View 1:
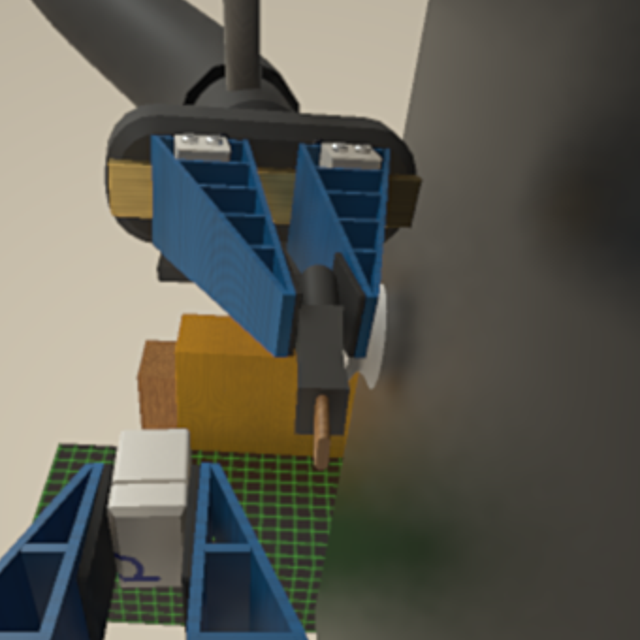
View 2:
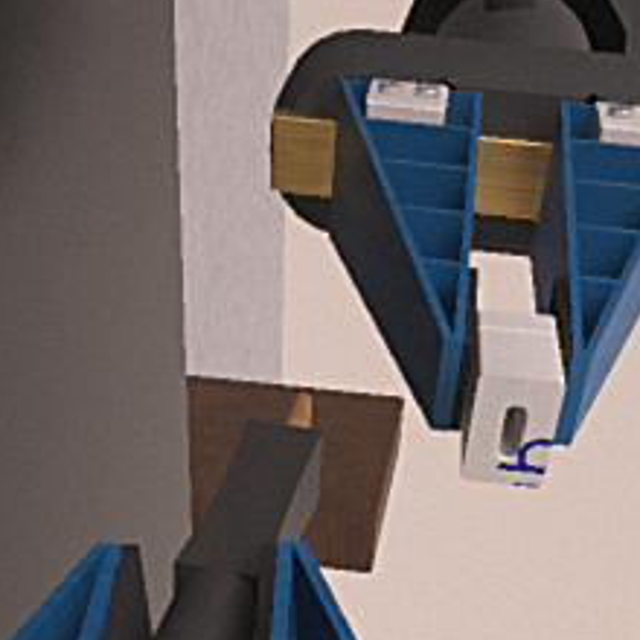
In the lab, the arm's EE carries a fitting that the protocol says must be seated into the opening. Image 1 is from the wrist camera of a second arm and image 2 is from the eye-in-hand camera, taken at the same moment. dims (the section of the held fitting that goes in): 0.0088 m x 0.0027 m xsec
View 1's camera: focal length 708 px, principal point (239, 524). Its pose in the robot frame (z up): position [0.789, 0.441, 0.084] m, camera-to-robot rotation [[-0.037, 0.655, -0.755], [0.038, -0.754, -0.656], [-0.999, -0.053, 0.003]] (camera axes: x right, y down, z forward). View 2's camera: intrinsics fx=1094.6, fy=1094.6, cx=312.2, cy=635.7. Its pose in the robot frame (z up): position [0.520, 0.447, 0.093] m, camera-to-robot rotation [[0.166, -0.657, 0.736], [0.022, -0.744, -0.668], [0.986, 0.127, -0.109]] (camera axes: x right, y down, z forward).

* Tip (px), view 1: (322, 453)
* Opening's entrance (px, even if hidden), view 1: (158, 470)
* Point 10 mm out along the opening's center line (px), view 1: (160, 442)
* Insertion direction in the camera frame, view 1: [0.04, 0.66, -0.75]
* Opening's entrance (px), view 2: (511, 433)
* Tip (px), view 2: (302, 417)
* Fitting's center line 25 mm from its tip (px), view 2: (267, 498)
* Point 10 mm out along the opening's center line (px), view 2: (514, 467)
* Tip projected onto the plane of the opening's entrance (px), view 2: (304, 406)
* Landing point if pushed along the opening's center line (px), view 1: (324, 463)
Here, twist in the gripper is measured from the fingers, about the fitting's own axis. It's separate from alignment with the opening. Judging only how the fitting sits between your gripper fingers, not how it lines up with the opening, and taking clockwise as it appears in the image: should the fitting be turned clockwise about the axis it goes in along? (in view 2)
No
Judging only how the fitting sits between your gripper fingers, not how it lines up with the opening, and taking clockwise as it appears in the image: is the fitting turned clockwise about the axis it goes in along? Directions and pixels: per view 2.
Yes
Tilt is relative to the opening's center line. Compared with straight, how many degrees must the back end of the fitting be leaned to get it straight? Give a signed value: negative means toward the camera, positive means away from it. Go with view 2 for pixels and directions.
+4°
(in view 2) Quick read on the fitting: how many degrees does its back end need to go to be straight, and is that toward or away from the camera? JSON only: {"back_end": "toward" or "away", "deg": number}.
{"back_end": "away", "deg": 4}
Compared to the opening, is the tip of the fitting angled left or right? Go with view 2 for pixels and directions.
Right.
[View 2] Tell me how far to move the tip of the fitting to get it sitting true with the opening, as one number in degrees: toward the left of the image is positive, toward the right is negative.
6°
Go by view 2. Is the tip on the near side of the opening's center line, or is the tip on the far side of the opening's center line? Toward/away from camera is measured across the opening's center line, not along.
Near side
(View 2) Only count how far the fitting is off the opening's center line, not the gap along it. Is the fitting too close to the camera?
Yes.
